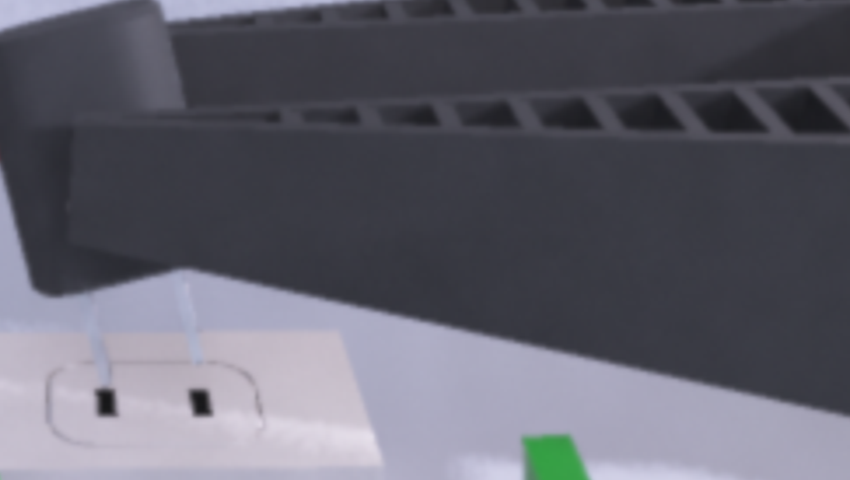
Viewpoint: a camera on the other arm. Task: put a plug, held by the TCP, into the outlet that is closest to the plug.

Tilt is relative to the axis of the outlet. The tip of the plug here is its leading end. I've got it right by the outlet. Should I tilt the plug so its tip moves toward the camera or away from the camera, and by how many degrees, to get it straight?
Tip away from the camera, 14°
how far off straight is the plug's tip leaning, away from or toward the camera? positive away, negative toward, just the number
-14°
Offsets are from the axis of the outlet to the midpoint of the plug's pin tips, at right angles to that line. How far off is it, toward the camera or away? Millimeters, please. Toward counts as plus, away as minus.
-4.1 mm
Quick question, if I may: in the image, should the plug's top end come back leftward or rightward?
It should come back 16° rightward.
